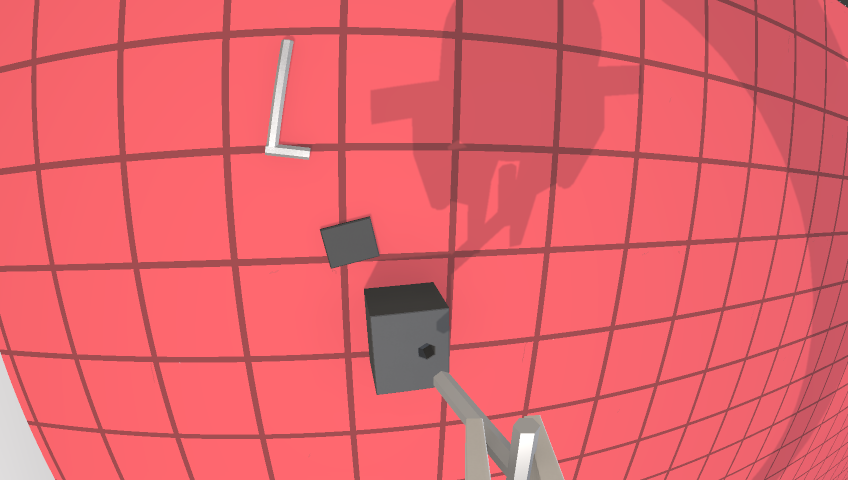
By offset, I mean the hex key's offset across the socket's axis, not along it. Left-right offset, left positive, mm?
-0.9 mm
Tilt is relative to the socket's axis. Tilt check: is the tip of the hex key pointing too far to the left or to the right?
left
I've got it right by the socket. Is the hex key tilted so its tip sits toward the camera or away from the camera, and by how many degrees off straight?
Tip toward the camera, 5°
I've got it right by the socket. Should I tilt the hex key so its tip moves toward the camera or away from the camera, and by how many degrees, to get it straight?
Tip away from the camera, 5°
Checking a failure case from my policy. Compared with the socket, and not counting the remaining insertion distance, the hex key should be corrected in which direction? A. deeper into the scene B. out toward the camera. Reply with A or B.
A
